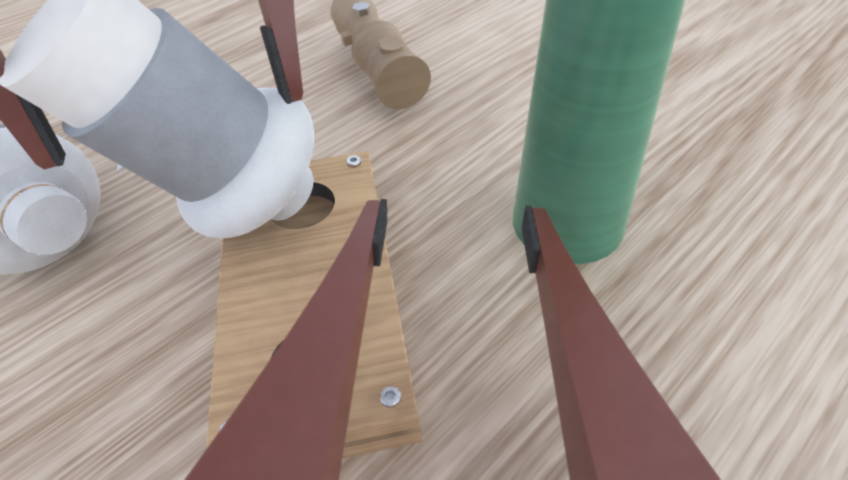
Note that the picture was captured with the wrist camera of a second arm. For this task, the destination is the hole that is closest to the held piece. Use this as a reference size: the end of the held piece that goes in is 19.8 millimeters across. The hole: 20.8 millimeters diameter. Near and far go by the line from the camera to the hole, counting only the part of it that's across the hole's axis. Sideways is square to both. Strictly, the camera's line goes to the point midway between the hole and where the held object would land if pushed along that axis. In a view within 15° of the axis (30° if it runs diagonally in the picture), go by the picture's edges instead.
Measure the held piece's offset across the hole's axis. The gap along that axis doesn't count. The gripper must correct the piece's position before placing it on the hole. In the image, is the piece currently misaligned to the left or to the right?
To the left

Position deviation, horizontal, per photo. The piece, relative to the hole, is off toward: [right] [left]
Left

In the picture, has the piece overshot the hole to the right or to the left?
It has overshot to the left.

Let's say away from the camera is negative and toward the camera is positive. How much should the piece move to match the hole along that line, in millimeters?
+1 mm

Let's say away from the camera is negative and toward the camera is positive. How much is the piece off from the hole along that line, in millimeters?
-1 mm

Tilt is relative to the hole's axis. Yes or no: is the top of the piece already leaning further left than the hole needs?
yes
